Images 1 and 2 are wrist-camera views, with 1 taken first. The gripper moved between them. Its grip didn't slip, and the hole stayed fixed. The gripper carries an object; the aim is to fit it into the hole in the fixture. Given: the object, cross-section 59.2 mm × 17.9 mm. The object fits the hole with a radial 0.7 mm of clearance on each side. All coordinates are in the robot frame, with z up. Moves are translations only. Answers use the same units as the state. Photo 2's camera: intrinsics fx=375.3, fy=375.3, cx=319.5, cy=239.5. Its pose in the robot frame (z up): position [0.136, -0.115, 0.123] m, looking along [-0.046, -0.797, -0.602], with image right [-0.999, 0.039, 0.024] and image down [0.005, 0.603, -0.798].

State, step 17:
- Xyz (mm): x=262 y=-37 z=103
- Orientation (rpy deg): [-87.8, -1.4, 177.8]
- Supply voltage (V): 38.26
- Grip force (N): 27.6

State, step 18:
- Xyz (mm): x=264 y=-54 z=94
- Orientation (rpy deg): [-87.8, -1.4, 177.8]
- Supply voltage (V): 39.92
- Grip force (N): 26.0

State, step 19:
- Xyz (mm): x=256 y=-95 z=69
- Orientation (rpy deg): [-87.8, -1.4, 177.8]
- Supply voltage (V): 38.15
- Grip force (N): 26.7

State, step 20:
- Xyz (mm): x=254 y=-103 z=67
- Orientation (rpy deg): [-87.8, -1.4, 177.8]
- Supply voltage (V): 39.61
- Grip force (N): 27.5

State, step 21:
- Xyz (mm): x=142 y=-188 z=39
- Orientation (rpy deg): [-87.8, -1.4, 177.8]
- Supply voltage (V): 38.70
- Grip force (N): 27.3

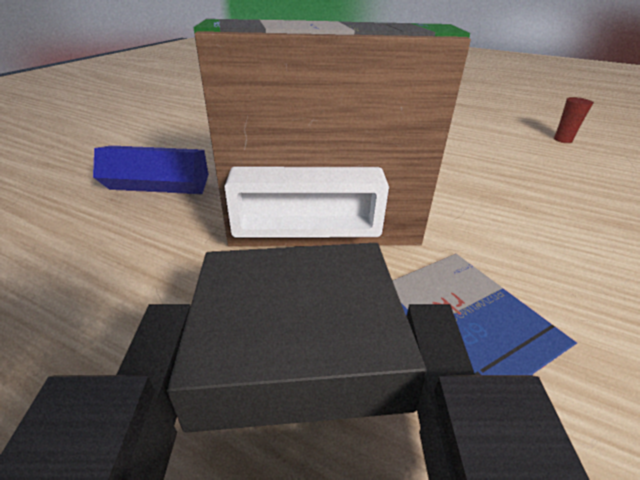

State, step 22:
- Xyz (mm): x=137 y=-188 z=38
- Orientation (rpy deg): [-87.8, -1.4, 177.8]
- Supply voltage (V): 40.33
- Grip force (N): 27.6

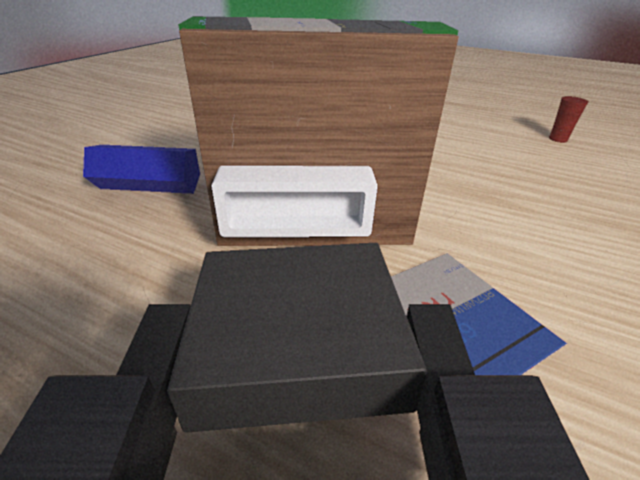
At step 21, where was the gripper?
x=142 y=-188 z=39
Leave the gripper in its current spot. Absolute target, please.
x=137 y=-188 z=38
